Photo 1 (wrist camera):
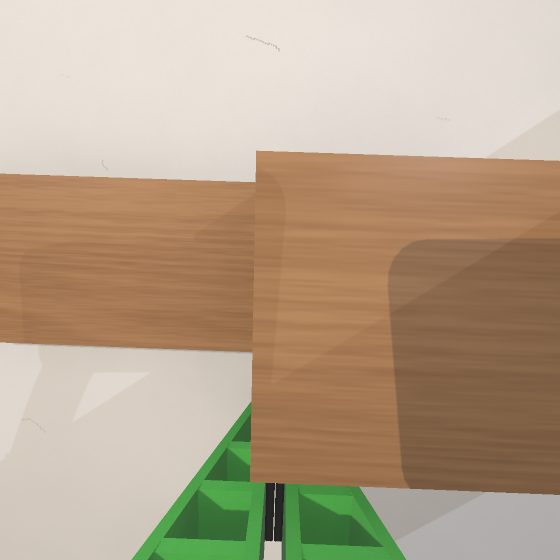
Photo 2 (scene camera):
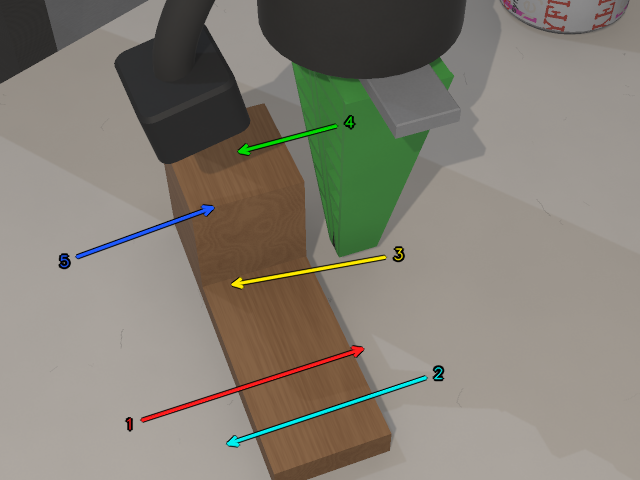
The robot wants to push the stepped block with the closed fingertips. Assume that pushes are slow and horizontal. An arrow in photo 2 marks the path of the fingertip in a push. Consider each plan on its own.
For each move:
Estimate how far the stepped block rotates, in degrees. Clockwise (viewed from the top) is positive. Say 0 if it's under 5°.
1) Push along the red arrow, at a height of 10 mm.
-40
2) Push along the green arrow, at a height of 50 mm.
-16
